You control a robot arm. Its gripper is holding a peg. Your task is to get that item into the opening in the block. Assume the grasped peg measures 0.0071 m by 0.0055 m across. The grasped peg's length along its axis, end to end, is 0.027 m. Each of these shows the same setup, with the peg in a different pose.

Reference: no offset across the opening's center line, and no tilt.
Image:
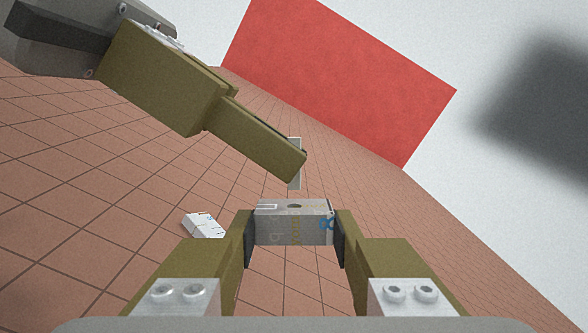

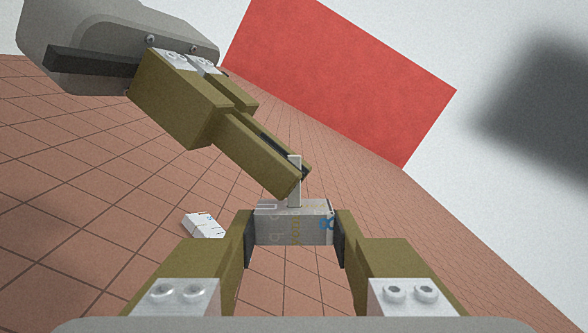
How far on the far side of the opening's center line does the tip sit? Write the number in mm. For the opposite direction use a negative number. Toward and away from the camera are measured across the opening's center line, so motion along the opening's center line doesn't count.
0
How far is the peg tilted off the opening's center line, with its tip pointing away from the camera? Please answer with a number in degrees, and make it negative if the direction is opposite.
0
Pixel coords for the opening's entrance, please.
(294, 206)
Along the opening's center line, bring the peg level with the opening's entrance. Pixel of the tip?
(294, 206)

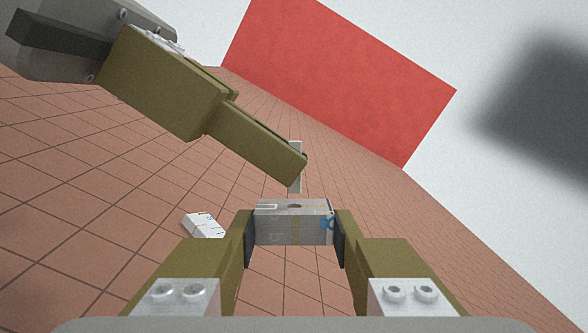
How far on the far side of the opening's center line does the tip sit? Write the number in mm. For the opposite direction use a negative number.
0
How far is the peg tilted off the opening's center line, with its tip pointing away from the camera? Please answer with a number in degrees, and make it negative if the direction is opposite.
0
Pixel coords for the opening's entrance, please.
(294, 206)
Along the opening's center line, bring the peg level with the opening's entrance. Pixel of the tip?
(294, 206)

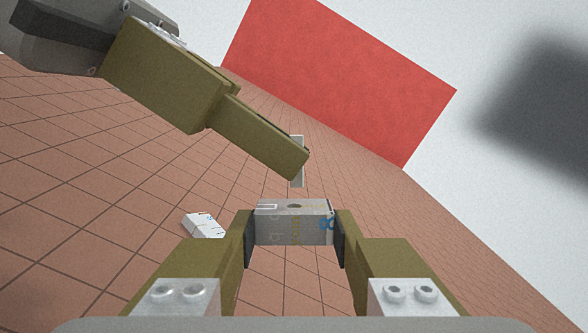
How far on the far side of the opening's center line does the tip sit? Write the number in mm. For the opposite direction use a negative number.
1
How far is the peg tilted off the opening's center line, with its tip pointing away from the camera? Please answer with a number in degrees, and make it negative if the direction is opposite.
0
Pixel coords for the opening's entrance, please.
(294, 206)
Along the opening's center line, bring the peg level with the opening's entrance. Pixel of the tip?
(296, 205)

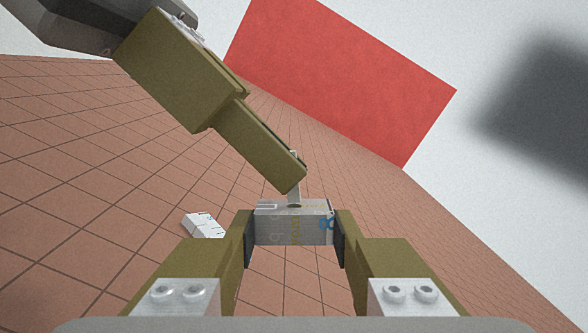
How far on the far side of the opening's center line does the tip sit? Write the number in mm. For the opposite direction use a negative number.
0
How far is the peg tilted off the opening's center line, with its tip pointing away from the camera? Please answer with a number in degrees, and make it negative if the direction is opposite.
-1
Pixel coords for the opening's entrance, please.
(294, 206)
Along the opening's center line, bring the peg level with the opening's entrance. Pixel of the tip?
(294, 206)

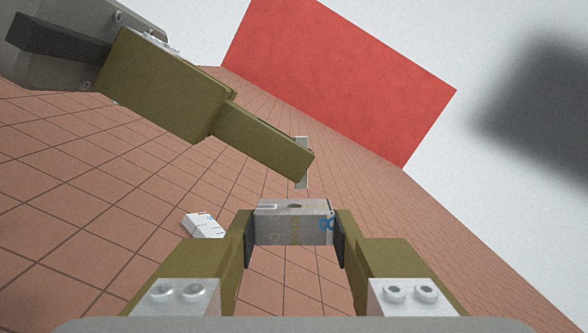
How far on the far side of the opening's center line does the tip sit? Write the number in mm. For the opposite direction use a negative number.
0
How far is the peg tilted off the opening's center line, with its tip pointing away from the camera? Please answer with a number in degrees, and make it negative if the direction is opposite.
0
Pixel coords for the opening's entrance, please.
(294, 206)
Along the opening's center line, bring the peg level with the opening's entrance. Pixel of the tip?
(300, 206)
